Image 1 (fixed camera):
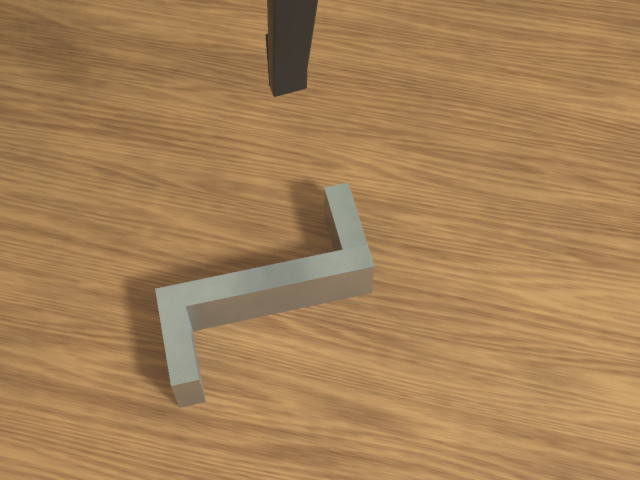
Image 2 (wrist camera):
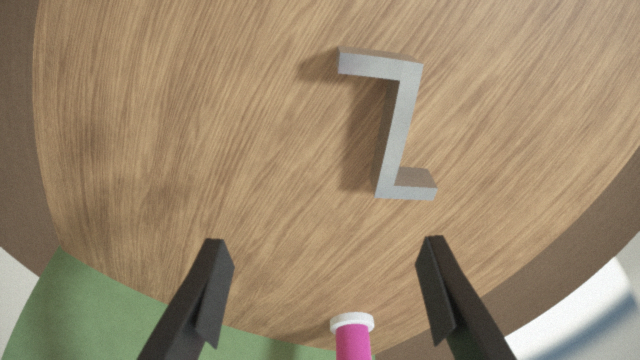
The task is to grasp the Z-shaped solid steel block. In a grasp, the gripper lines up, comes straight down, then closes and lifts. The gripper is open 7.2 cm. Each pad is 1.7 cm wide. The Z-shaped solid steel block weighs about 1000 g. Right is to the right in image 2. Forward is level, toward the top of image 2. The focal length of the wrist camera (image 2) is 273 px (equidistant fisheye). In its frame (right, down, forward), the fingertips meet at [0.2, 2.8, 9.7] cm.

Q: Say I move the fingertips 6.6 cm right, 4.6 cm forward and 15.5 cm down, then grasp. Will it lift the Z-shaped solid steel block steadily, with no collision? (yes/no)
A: no
